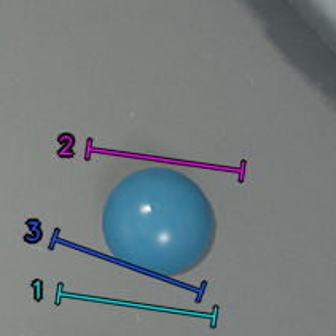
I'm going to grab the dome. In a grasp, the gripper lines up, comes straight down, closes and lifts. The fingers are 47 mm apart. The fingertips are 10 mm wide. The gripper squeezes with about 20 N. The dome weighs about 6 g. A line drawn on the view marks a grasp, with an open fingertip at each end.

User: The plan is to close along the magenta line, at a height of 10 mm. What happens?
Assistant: A finger catches its edge, and pushes it aside.
